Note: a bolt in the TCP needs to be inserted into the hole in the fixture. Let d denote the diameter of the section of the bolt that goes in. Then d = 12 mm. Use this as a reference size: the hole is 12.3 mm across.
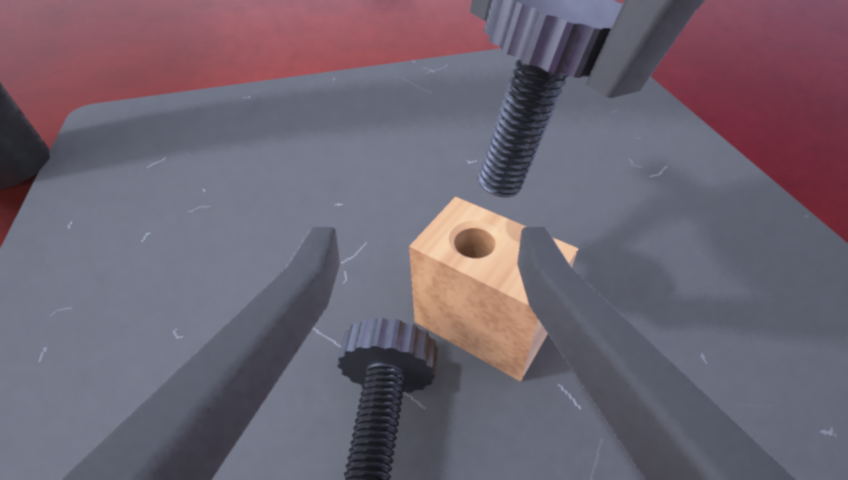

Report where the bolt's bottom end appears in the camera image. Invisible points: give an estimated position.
[498, 184]
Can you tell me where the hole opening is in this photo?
[475, 239]
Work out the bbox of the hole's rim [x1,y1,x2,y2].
[454, 224, 496, 254]
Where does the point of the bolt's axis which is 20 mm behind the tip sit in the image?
[524, 116]
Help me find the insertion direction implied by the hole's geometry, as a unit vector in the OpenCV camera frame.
[0.02, 0.67, 0.74]
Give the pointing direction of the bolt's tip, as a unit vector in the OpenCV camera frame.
[-0.19, 0.70, 0.69]
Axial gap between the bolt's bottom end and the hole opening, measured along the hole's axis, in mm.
19.5 mm
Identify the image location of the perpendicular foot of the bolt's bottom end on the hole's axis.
[479, 188]
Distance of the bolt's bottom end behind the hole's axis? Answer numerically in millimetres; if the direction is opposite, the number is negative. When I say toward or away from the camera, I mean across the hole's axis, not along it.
2.2
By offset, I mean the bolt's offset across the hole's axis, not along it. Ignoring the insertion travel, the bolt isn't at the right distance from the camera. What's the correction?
Bring it closer to the camera.
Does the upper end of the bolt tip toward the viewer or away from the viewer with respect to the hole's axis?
away
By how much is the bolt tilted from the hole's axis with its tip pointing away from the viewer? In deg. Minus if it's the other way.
-5
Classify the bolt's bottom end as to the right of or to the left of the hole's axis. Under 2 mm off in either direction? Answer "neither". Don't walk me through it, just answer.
right
